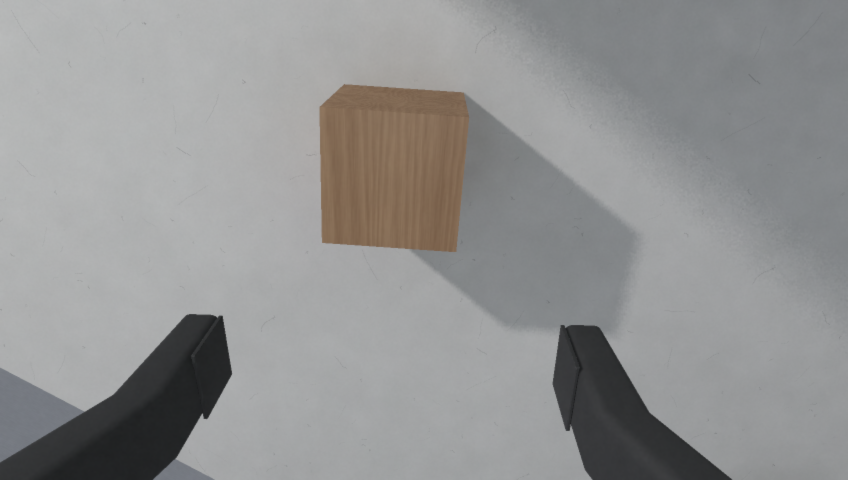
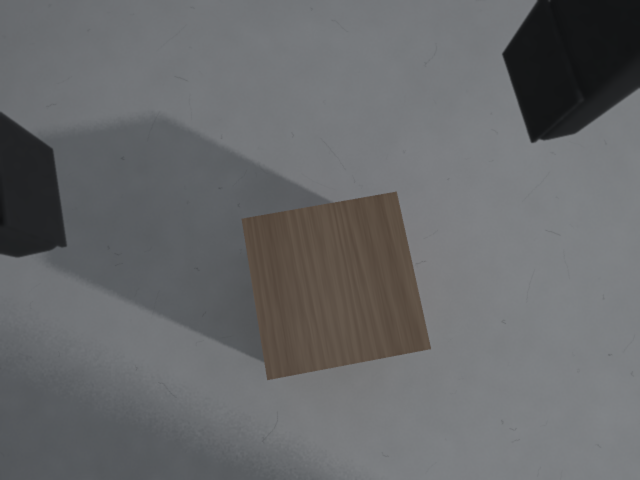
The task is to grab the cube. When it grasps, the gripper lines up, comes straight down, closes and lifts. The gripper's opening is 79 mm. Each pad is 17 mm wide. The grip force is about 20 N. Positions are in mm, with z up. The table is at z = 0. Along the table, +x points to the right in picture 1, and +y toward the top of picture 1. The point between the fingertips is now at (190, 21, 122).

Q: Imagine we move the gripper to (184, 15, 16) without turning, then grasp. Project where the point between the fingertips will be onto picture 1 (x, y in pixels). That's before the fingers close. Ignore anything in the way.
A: (400, 209)

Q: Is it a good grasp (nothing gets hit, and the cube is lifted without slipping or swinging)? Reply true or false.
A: true
